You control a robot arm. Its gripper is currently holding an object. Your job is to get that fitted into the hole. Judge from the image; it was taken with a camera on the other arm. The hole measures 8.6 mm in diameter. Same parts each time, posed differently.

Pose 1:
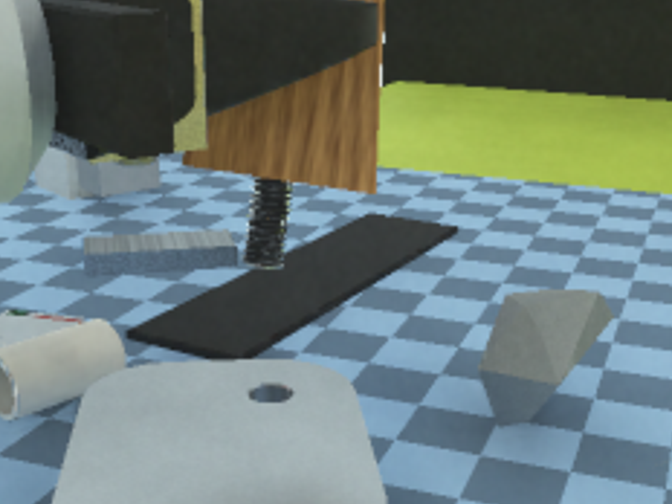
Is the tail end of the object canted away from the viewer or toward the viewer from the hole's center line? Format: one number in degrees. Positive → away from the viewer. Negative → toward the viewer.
8
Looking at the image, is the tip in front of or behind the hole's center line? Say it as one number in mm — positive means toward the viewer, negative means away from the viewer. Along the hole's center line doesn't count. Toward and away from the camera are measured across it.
0.8
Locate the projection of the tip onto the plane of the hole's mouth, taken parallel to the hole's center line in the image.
[264, 394]

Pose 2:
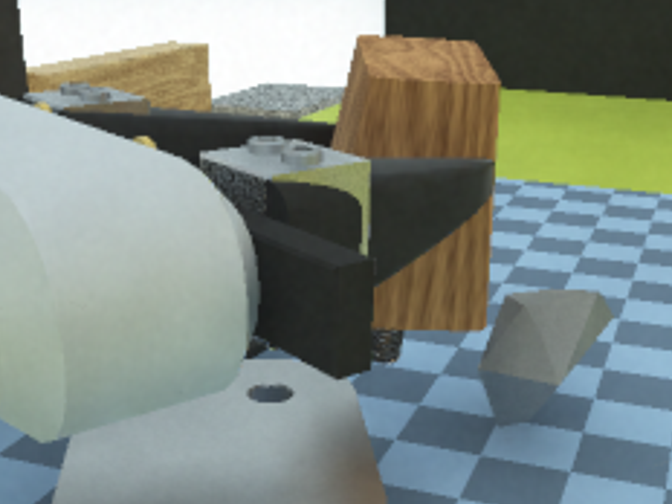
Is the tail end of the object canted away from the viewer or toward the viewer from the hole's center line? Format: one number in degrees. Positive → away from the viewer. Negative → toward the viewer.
-12
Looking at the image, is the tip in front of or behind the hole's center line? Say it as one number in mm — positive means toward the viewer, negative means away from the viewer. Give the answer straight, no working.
-18.1
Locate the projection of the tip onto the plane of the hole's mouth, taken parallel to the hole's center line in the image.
[382, 358]

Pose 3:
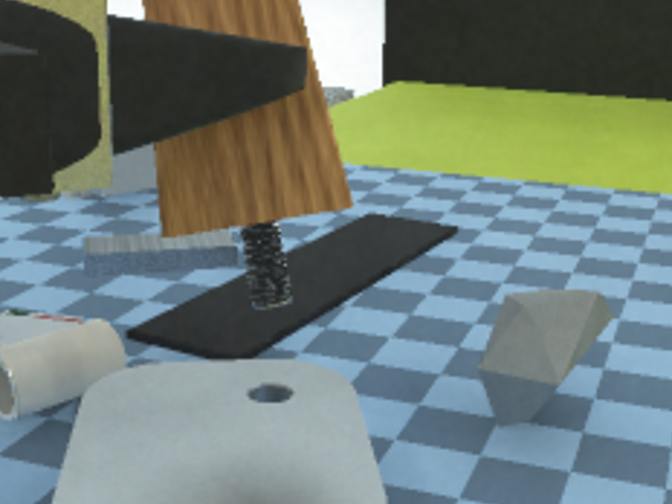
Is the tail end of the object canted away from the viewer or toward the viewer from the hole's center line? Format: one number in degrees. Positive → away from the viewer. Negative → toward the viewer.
8
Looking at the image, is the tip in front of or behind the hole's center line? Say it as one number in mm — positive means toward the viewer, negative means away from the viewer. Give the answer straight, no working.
2.4
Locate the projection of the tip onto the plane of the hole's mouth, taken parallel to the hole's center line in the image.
[273, 398]

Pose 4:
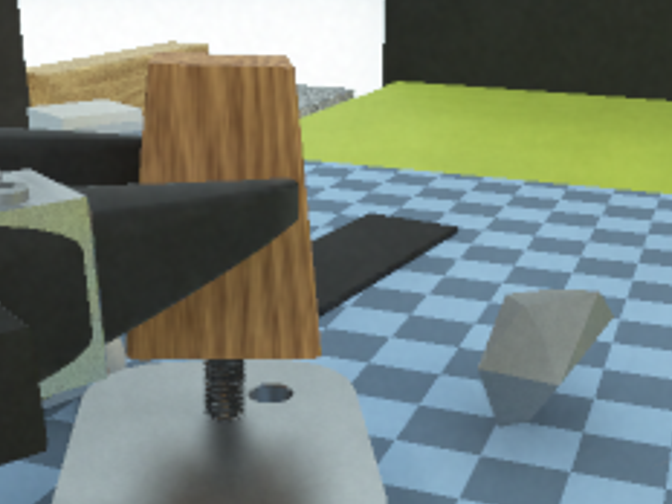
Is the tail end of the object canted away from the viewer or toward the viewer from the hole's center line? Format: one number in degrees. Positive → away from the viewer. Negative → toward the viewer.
2
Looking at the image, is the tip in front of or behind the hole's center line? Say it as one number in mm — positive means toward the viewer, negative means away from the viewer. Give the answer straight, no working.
9.8
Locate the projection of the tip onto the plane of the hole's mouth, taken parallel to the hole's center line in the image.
[224, 416]

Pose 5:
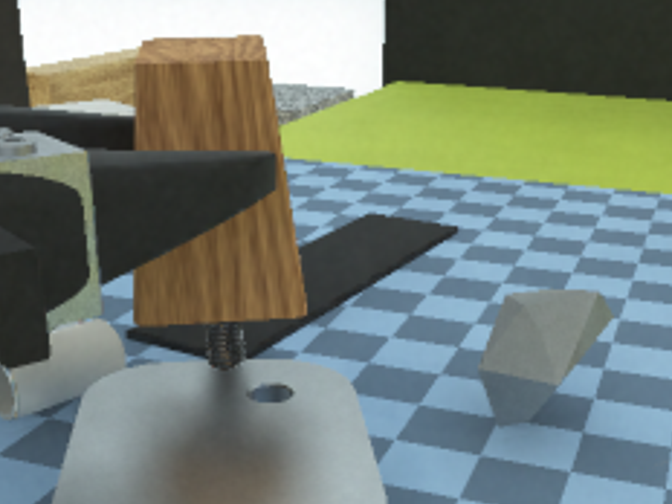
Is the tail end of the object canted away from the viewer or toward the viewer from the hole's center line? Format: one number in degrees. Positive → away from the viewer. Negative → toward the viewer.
-5
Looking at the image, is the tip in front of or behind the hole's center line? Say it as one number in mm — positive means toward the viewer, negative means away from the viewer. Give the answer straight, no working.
-15.1
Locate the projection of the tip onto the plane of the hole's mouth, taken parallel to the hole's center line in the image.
[226, 364]

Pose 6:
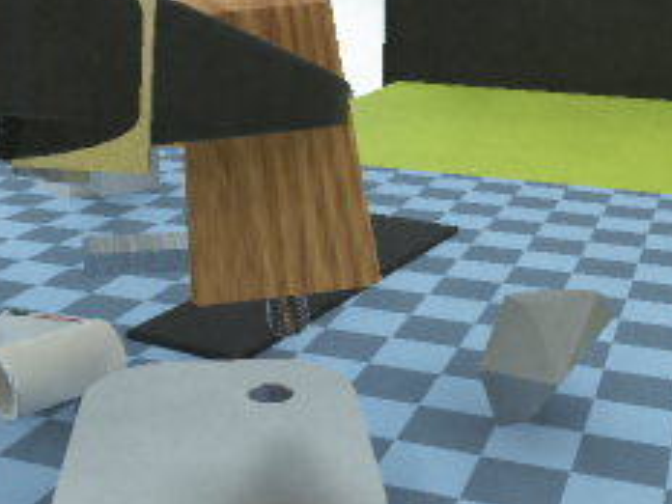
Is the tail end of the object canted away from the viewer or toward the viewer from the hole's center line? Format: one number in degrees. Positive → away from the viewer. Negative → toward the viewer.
-13
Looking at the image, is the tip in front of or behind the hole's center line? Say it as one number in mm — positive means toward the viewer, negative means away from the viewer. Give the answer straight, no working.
-1.6
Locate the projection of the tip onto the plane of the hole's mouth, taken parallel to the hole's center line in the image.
[289, 389]

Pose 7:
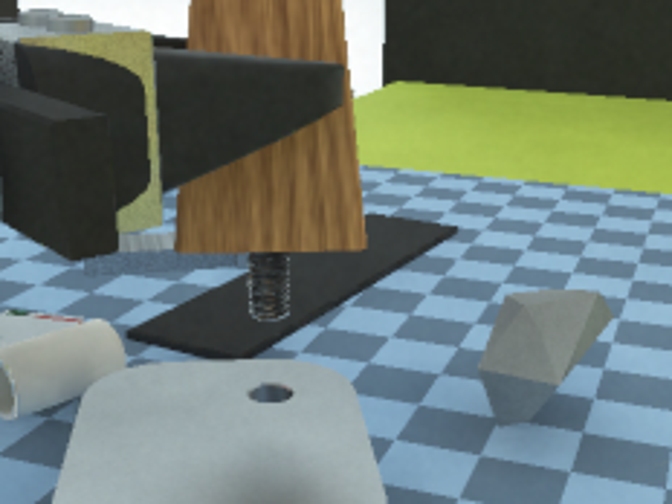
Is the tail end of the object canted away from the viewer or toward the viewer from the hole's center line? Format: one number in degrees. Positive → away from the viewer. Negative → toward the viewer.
0
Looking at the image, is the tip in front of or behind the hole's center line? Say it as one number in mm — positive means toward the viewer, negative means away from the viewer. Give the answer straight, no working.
0.0
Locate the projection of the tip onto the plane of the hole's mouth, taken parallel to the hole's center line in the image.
[270, 393]
